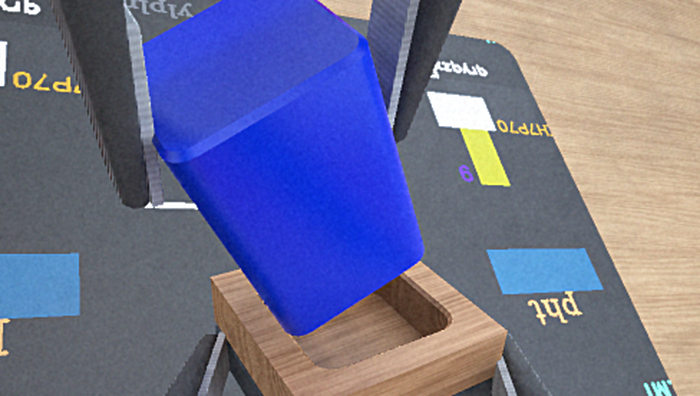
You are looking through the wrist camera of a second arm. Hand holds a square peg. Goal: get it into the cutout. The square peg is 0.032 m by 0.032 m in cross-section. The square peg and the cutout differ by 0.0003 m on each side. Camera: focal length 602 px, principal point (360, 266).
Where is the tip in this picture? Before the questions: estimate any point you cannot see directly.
(326, 250)
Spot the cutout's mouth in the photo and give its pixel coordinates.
(352, 302)
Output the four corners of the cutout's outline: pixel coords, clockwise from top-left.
(253, 284), (374, 251), (457, 321), (322, 372)
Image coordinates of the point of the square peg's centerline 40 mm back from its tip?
(252, 98)
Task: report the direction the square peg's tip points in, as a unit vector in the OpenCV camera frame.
[0.25, 0.57, 0.78]
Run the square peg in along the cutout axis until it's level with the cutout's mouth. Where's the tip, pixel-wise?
(325, 301)
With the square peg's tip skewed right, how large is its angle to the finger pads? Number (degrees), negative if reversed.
22
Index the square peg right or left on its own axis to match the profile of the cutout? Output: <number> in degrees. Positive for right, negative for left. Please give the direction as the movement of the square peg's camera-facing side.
3
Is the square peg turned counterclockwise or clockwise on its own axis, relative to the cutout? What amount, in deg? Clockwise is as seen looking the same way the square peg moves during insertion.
Clockwise, 3°
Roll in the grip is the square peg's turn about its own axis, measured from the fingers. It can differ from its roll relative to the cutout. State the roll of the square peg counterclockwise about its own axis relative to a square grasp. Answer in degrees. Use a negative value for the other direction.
-1
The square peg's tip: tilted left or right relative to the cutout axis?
Right
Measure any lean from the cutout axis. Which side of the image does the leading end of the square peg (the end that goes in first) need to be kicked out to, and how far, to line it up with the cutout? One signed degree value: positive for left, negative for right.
17°
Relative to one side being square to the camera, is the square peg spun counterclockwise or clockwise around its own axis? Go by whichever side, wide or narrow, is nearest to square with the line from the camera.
Counterclockwise
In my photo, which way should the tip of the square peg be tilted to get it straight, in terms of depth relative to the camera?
Toward the camera
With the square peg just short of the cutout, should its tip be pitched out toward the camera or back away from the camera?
Out toward the camera
